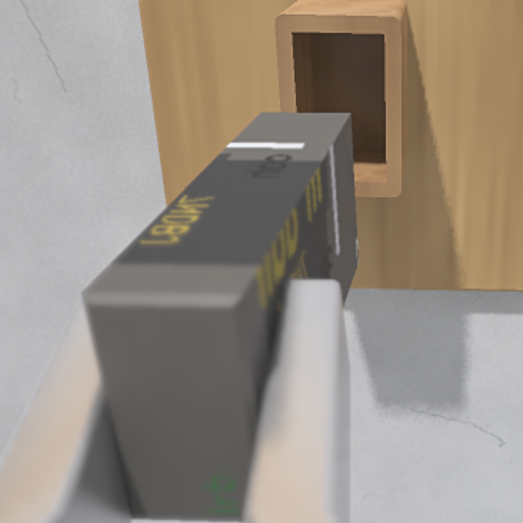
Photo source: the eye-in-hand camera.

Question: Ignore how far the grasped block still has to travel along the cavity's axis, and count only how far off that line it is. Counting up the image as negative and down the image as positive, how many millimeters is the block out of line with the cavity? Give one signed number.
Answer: +6.0 mm

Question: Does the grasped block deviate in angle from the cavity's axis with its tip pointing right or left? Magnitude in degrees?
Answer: Right, 2°

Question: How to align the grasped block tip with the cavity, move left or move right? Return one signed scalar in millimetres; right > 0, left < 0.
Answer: +1.8
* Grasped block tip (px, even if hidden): (312,188)
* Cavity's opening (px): (340,110)
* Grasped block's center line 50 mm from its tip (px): (237,319)
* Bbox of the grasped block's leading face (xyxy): [267, 116, 354, 256]
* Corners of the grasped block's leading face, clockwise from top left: (267,116), (346,116), (354,256), (281,255)
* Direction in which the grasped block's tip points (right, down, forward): [0.04, -0.49, 0.87]
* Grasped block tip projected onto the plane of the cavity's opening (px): (333,141)
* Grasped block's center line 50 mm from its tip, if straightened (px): (254,319)
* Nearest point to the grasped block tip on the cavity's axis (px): (320,152)
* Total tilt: 2°
